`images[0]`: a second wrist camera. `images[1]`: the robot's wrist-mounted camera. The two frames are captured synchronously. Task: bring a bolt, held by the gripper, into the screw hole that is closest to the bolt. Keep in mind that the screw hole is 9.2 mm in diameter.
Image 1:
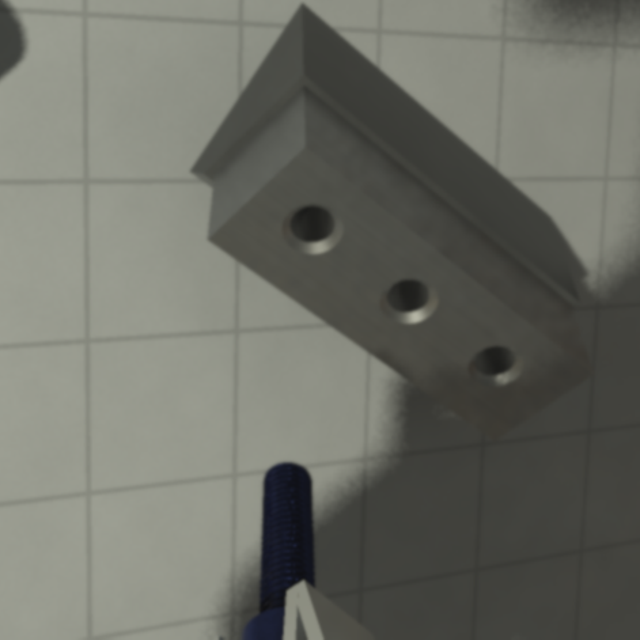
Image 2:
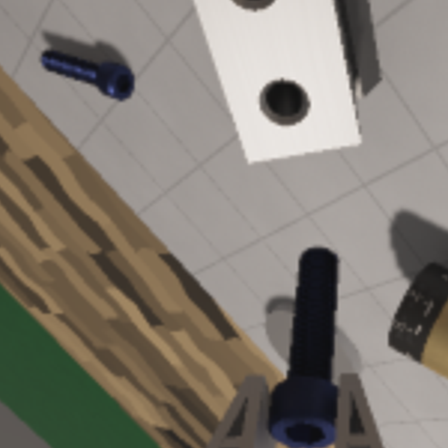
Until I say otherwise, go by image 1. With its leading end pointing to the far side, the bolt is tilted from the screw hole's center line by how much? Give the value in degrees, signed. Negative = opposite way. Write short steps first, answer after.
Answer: Leading end at (287, 479)
20 mm back along its center line: (287, 573)
If it were straight, that would be at (287, 585)
The difference has a component of 11.4 px to the near side
At about 4.23 px/mm, that's 11.4 / 4.23 = 2.7 mm
Its back end leans asin(2.7 / 20) = 8° that way, so its leading end points to the far side
=> 8

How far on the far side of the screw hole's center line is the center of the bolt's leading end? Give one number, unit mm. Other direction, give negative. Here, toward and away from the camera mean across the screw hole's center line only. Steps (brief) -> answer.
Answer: Image 1: leading end at (287, 479), screw hole at (312, 229)
Image 2: leading end at (319, 260), screw hole at (284, 103)
Let g be the gap along the axis, d the offset away from image 1's camera, and s the offset to the right in image 1
s ≈ -5.0 mm
In image 1 it looks 39.9 mm out along the axis: 0.58 g + 0.81 d + 0.02 s = 39.9
In image 2 it looks 27.4 mm out along the axis: 0.48 g - 0.75 d - 0.46 s = 27.4
Solving: g = 61.1 mm, d = 5.6 mm
=> 5.6
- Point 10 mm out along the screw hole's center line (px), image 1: (313, 259)
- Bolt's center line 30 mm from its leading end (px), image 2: (308, 388)
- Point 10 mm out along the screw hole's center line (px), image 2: (284, 125)
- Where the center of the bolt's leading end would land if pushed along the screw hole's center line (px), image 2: (314, 97)
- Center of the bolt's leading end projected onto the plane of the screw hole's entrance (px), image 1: (288, 251)

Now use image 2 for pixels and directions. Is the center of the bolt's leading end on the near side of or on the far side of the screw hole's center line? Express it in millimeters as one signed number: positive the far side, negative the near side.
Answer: -1.9

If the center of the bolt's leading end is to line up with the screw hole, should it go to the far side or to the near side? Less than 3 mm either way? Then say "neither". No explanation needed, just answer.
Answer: neither
